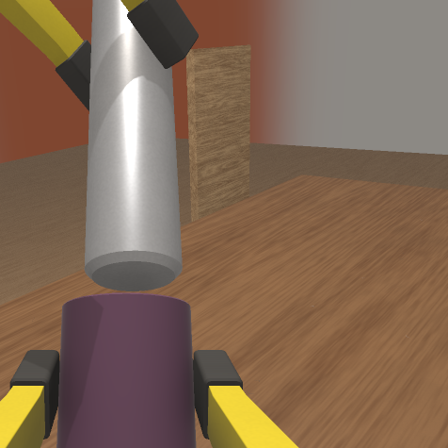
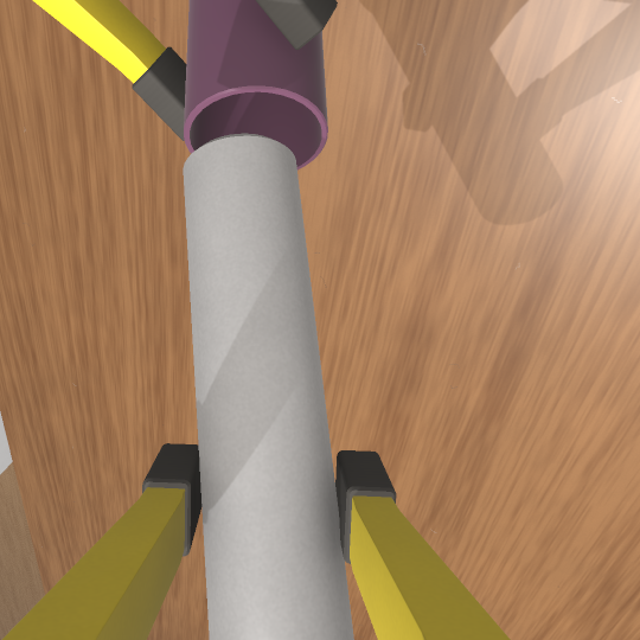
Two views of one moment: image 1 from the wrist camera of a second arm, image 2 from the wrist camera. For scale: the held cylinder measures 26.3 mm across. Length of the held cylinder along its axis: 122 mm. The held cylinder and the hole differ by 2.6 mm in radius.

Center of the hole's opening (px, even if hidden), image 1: (126, 307)
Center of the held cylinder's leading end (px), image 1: (133, 277)
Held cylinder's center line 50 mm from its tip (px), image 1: (131, 124)
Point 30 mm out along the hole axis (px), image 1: (126, 204)
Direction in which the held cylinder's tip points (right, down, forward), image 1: [0.00, 0.92, -0.40]
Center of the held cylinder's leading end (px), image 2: (239, 162)
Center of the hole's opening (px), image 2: (255, 138)
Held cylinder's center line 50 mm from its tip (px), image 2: (257, 370)
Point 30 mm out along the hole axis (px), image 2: (256, 249)
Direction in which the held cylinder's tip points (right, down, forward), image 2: [-0.08, -0.94, 0.32]
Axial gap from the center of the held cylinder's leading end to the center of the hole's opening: 7 mm
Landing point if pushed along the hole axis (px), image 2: (239, 136)
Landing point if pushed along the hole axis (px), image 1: (133, 304)
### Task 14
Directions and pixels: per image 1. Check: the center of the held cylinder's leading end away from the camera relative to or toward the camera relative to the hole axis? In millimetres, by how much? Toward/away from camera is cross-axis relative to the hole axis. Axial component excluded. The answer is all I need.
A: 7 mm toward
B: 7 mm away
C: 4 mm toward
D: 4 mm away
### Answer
C
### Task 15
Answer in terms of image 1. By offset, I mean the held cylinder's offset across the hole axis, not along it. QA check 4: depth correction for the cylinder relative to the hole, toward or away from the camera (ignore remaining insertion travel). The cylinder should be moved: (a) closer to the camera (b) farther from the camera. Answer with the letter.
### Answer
b
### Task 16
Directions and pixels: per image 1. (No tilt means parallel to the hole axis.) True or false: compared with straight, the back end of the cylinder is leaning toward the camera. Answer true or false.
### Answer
false
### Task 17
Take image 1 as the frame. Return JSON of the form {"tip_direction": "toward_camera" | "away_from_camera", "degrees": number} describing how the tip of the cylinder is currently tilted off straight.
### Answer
{"tip_direction": "toward_camera", "degrees": 6}
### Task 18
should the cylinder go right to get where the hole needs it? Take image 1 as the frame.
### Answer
no
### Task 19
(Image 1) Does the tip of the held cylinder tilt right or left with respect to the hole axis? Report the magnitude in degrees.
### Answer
0°
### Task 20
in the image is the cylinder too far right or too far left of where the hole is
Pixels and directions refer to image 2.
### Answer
too far left
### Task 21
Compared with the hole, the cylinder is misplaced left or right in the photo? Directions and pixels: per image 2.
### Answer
Left
